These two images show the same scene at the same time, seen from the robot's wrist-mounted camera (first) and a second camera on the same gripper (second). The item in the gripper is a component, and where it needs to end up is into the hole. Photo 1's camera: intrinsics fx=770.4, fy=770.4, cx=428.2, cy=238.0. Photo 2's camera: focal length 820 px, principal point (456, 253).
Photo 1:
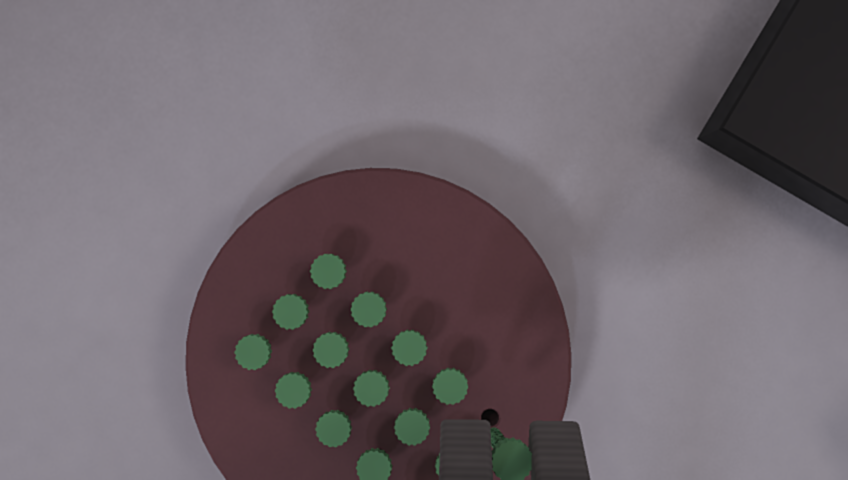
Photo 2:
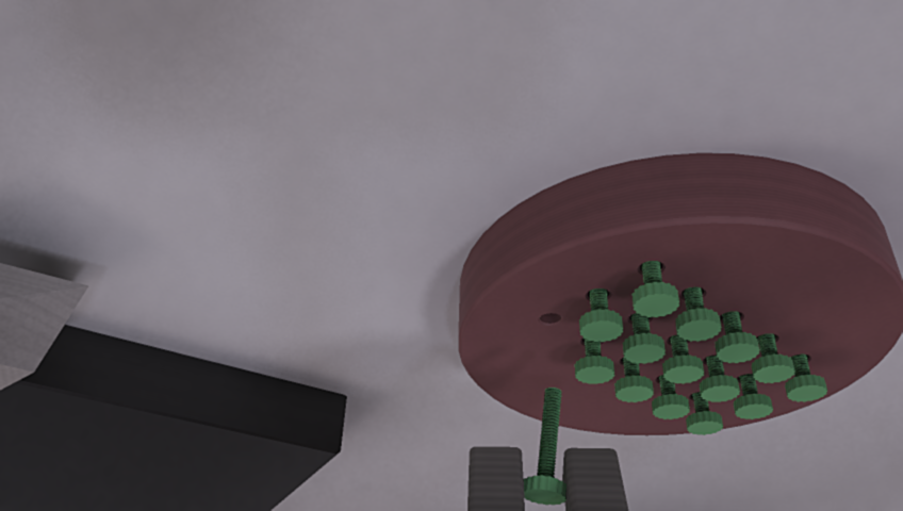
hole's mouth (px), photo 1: (490, 417)
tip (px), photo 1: (493, 434)
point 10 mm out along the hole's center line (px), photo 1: (492, 429)
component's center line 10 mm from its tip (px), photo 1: (503, 448)
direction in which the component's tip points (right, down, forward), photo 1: [-0.09, 0.01, 1.00]
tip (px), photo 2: (553, 390)
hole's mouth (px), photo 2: (550, 319)
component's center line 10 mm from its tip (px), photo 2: (548, 445)
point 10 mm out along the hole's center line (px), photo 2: (552, 368)
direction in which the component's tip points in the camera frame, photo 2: [0.15, -0.81, 0.57]
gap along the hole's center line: 14.3 mm
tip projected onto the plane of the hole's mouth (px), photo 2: (550, 319)
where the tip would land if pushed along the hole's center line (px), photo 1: (490, 418)

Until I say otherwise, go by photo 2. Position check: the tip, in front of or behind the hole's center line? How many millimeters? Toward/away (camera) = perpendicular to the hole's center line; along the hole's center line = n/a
in front, 0.1 mm

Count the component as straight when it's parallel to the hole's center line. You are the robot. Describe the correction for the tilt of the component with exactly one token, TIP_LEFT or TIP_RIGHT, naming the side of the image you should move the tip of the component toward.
TIP_LEFT

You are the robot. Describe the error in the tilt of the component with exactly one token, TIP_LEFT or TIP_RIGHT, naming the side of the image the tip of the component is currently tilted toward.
TIP_RIGHT

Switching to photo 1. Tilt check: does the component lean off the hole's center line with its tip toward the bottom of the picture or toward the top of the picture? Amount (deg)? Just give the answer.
0°
